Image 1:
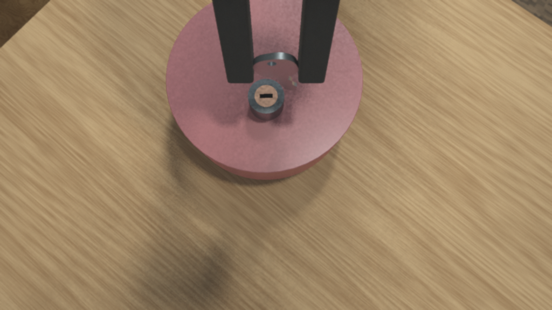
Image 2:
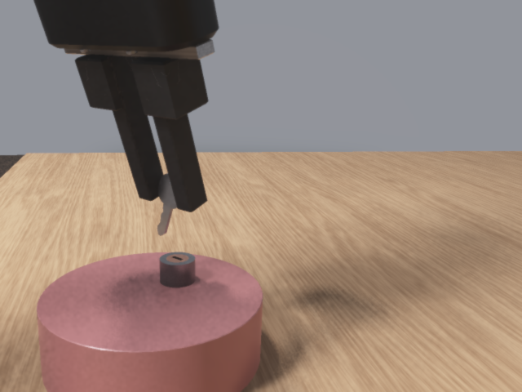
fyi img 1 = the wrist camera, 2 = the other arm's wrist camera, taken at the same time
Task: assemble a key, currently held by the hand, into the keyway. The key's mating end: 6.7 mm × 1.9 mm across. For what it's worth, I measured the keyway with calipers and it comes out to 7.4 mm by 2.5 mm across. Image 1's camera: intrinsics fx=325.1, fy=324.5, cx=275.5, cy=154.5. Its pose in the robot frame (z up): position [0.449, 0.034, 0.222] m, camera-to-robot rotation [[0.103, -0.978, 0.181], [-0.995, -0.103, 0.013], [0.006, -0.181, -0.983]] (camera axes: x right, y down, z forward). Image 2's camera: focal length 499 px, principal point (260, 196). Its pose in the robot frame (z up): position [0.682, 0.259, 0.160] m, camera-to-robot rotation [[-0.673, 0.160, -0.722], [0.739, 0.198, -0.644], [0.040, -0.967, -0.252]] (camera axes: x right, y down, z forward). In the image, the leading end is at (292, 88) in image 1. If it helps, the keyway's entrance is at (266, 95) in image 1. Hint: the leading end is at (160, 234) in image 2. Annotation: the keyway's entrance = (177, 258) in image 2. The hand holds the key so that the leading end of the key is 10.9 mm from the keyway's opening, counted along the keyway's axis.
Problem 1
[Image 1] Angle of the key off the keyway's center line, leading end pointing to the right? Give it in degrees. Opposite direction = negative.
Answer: 17.5
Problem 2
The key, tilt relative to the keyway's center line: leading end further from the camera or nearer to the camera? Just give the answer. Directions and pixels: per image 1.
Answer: Further
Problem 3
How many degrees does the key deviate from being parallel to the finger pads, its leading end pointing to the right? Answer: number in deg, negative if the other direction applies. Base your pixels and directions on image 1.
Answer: 17.3
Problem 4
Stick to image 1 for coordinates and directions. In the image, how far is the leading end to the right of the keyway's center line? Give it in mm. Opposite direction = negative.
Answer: 14
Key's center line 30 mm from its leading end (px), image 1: (275, 65)
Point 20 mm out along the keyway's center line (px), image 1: (265, 81)
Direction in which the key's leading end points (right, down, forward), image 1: [0.30, 0.14, 0.94]
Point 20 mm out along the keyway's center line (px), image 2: (177, 225)
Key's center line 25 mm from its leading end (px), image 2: (170, 197)
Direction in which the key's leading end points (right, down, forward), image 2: [-0.30, 0.87, 0.39]
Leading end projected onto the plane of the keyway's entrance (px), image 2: (160, 252)
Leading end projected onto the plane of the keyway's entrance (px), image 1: (291, 96)
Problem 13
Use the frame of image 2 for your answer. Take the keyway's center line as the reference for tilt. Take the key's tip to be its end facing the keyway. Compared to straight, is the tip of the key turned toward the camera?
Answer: No
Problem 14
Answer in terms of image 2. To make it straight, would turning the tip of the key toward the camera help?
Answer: Yes
